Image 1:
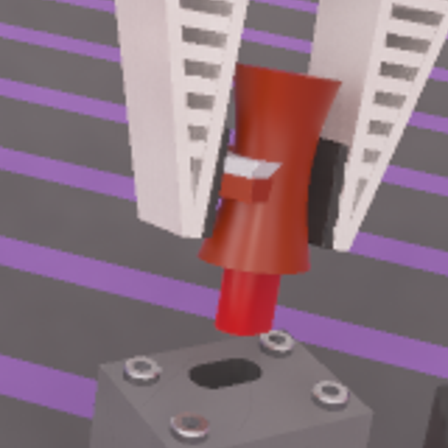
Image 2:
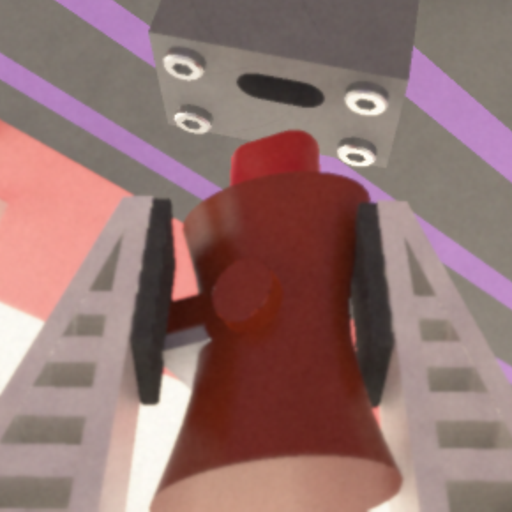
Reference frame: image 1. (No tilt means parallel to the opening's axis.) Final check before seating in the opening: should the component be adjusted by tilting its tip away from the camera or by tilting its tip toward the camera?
It should be adjusted by tilting its tip 19° away from the camera.
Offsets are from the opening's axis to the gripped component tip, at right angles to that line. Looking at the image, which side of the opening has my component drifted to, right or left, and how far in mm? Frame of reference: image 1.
Right, 1.9 mm
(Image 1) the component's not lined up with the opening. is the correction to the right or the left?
to the left
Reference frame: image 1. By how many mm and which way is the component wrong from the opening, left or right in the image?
1.9 mm right
